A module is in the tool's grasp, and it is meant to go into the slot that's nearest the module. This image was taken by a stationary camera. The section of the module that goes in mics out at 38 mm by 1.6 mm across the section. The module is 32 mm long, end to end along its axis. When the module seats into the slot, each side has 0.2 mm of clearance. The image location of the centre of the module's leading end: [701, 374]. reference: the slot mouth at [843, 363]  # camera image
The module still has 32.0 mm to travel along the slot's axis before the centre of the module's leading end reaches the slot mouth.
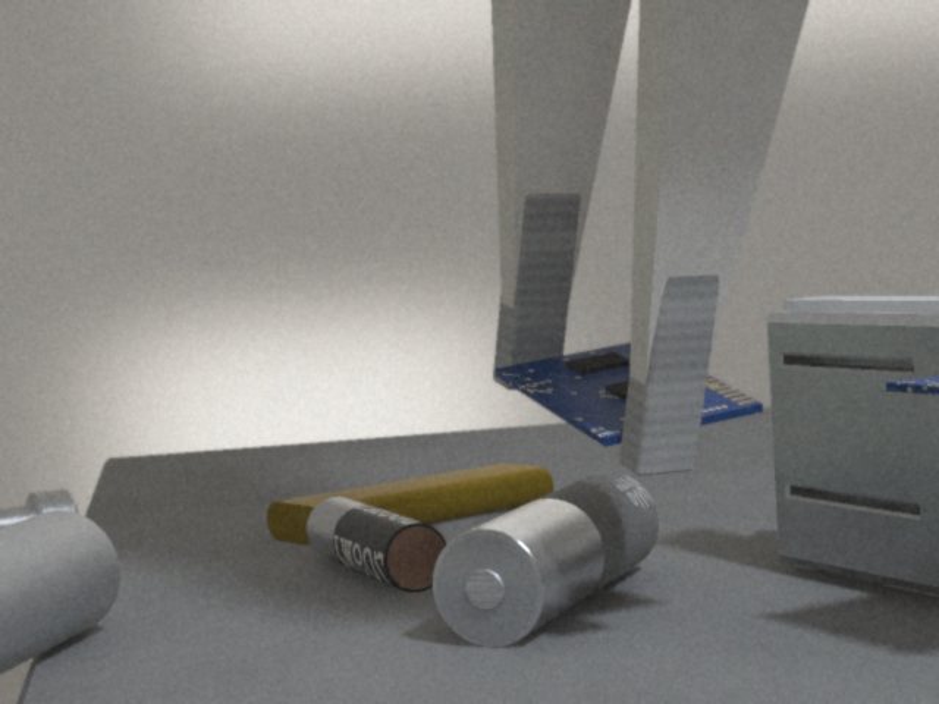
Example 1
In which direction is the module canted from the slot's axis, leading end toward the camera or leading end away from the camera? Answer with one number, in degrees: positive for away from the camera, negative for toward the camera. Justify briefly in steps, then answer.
Leading end at [701, 374]
30 mm back along its center line: [557, 403]
If it were straight, that would be at [558, 389]
The difference has a component of 2.5 px away from the camera
At about 2.86 px/mm, that's 2.5 / 2.86 = 0.9 mm
Its rear end leans asin(0.9 / 30) = 2° that way, so its leading end points toward the camera
Answer: -2
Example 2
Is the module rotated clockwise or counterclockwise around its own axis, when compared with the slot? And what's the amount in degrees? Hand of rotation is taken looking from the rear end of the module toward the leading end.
clockwise, 16°
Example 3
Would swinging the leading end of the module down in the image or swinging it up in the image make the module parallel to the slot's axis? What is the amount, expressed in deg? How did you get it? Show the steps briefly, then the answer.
Leading end at [701, 374]
30 mm back along its center line: [557, 403]
If it were straight, that would be at [558, 389]
The difference has a component of 14.2 px down in the image
At about 5.74 px/mm, that's 14.2 / 5.74 = 2.5 mm
Its rear end leans asin(2.5 / 30) = 5° that way, so its leading end points up in the image
Answer: down, 5°
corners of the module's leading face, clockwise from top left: [644, 339], [763, 403], [763, 411], [644, 347]
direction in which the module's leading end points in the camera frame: [0.89, -0.17, 0.43]
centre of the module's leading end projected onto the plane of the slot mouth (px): [840, 359]
